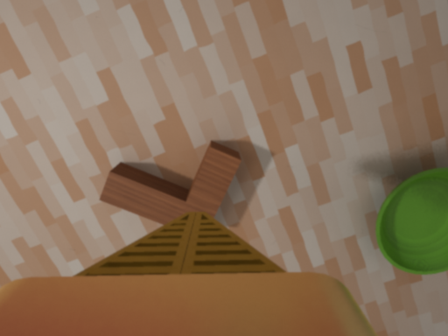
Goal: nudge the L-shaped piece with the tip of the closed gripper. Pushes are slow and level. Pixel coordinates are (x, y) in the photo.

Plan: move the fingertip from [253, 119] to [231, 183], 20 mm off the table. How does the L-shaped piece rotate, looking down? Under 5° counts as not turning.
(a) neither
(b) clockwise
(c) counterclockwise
b
